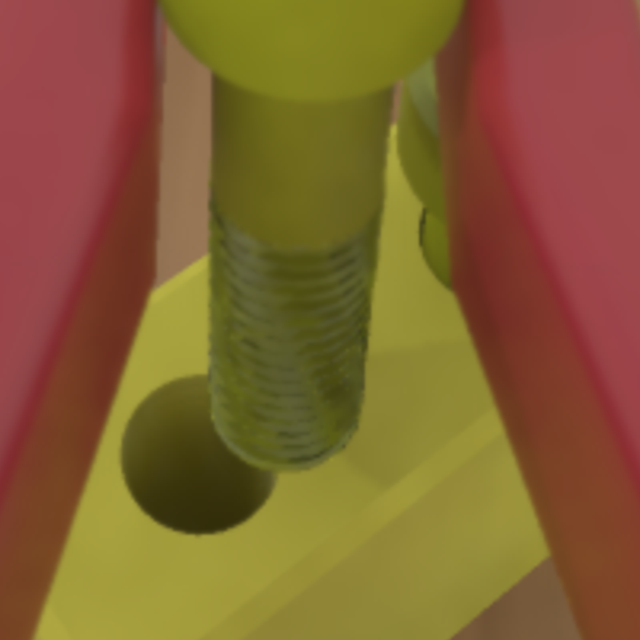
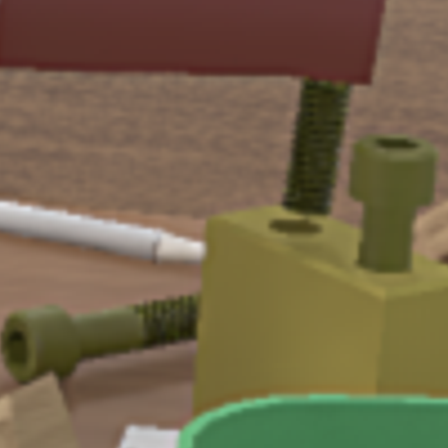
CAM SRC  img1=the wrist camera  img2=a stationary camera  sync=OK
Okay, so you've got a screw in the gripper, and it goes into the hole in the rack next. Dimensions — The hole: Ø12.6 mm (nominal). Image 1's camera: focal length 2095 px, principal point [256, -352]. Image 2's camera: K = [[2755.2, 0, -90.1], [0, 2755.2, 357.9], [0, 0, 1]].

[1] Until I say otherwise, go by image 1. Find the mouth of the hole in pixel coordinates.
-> [201, 452]

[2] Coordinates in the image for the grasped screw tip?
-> [284, 402]

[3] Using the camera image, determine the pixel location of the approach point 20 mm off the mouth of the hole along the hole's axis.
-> [201, 340]

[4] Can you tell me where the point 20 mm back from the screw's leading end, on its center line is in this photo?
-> [292, 260]

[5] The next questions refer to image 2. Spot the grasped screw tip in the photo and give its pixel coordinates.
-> [305, 209]

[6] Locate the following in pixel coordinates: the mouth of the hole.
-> [295, 226]

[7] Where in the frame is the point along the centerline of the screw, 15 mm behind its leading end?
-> [316, 146]

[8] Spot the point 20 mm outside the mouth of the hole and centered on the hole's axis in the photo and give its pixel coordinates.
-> [302, 142]

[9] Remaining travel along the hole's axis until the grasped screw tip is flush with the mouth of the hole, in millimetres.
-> 6.1 mm

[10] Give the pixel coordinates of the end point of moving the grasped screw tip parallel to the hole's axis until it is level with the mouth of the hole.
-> [303, 235]

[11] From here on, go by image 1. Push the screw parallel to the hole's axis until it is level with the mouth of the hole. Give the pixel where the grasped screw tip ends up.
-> [282, 434]

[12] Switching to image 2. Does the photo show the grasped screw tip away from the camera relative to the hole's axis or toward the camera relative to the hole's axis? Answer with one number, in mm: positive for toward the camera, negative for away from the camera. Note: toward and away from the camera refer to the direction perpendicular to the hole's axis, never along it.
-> 6.2

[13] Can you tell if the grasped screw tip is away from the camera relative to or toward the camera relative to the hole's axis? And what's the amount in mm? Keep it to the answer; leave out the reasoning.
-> 6.2 mm toward

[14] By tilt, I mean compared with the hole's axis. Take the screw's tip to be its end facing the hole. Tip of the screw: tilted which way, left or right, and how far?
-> 5° to the left

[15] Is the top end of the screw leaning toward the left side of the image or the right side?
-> Right side

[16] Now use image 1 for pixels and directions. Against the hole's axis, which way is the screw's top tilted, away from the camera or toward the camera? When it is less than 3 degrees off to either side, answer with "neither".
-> away

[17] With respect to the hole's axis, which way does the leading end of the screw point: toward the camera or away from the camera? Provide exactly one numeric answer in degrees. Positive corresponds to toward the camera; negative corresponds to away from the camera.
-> 5
